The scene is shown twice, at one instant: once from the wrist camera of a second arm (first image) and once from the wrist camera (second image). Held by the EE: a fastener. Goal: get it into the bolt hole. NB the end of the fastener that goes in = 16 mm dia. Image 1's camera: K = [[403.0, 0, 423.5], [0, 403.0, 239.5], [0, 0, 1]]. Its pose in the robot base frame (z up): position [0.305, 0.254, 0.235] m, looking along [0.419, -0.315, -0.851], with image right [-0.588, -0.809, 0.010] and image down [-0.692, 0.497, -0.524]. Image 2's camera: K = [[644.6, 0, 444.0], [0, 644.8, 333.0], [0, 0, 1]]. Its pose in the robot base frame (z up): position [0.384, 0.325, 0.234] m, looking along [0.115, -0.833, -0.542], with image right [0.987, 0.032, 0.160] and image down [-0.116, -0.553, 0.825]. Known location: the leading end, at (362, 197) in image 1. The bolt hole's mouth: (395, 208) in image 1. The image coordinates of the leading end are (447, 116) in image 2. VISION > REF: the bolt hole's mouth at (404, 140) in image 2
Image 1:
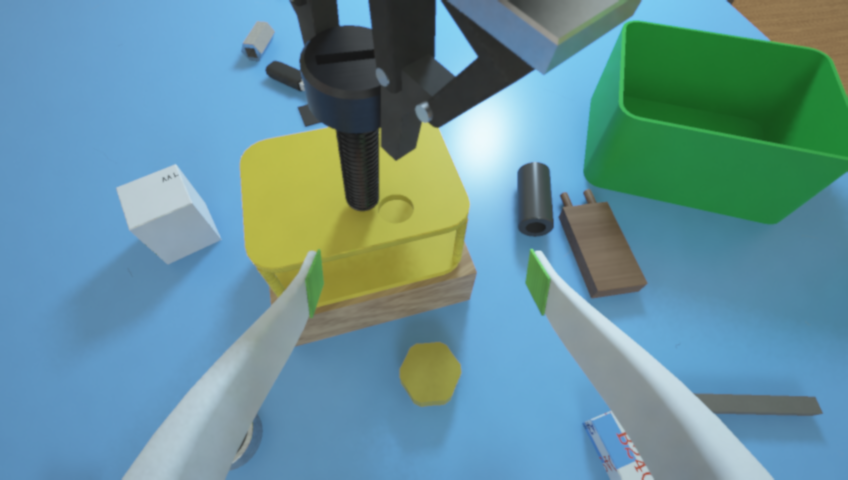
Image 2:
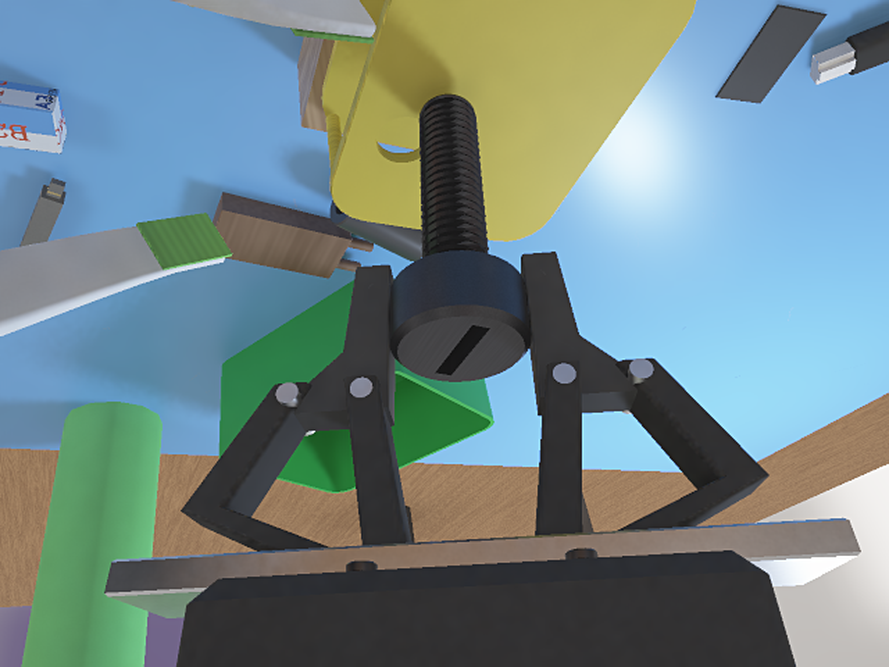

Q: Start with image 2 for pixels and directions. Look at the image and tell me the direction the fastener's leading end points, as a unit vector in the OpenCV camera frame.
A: [-0.04, -0.84, 0.54]
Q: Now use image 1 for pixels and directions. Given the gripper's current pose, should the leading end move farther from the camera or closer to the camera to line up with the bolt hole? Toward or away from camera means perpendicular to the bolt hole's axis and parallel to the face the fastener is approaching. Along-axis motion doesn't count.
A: Closer
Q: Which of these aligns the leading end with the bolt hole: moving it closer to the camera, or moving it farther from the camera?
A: Closer
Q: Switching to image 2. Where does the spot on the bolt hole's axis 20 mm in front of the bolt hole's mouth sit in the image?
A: (413, 189)
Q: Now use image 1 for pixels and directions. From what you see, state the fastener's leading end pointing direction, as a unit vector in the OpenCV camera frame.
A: [-0.10, 0.44, 0.89]
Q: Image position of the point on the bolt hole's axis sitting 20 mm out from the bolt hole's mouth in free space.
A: (393, 180)
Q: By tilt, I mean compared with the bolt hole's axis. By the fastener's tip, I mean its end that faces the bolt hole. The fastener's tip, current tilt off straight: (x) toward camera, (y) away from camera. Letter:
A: y
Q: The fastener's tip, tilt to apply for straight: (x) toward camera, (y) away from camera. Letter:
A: x
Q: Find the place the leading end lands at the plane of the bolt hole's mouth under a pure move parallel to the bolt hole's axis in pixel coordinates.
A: (363, 202)
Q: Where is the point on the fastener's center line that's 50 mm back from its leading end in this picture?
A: (356, 119)
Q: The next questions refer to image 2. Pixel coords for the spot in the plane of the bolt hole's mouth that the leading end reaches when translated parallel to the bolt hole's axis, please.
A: (445, 108)
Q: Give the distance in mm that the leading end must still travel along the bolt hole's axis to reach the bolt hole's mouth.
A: 4 mm
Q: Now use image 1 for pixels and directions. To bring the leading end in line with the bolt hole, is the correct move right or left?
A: Right
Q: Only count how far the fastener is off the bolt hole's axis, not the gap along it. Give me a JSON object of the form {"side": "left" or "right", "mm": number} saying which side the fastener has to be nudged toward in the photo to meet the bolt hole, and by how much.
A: {"side": "right", "mm": 14}
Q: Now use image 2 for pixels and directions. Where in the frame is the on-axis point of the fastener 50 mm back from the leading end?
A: (455, 257)
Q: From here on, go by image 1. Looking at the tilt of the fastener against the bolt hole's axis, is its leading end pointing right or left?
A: Left
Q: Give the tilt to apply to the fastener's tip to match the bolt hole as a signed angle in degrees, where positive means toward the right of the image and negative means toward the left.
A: +4°
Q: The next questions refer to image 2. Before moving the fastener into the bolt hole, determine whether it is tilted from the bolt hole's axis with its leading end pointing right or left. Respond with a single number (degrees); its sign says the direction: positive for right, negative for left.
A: 7
